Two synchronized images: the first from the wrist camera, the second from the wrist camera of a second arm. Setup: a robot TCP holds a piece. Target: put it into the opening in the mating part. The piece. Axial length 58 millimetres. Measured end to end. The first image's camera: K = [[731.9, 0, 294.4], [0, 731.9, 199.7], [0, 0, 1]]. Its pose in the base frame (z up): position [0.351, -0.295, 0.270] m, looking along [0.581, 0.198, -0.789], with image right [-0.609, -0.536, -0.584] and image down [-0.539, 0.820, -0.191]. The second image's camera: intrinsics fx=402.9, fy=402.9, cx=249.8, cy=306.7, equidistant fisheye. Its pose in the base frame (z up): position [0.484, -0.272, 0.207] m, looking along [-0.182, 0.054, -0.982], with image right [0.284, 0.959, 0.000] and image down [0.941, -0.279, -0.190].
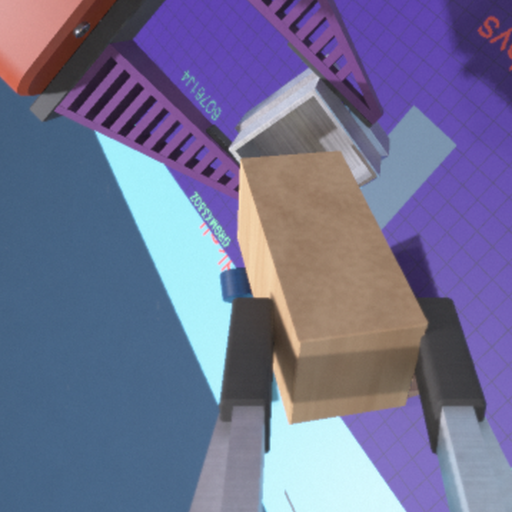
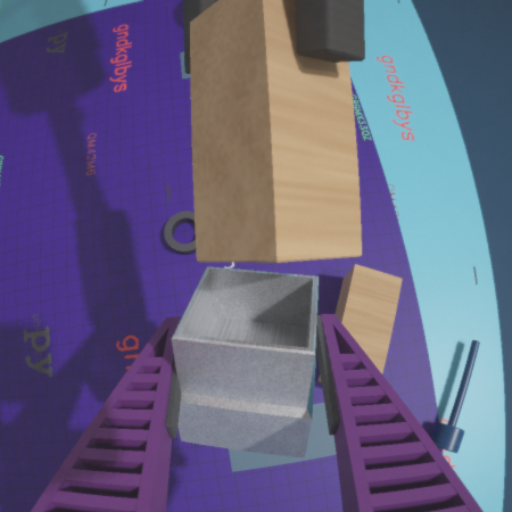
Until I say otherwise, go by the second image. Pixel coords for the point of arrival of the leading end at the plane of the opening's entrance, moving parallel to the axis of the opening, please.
(276,299)
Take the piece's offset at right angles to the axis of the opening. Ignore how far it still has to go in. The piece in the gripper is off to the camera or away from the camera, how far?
Away from the camera, 2 mm.
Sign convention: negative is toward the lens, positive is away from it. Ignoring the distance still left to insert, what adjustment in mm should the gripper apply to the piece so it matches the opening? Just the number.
-2
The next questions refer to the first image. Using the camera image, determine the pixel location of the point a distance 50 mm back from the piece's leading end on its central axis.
(344,345)
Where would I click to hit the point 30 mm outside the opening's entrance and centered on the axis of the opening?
(286,206)
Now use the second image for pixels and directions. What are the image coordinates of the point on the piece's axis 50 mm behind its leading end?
(267,40)
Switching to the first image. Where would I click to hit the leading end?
(287,194)
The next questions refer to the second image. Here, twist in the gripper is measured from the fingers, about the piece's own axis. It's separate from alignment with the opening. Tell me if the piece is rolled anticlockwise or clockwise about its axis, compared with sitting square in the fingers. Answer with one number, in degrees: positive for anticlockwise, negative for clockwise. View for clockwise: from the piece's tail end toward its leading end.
-4
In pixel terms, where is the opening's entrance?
(252,303)
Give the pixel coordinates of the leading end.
(279,258)
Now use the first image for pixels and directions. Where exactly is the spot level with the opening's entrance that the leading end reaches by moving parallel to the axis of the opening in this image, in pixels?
(293,180)
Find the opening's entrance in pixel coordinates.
(303,162)
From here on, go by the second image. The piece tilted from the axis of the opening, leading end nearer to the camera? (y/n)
Yes
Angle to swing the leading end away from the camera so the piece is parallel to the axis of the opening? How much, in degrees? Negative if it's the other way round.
+27
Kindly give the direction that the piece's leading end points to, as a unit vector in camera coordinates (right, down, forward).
[0.04, 0.99, 0.16]
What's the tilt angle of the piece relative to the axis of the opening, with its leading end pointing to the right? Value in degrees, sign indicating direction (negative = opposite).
+4
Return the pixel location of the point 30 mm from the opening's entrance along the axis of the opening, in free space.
(254,170)
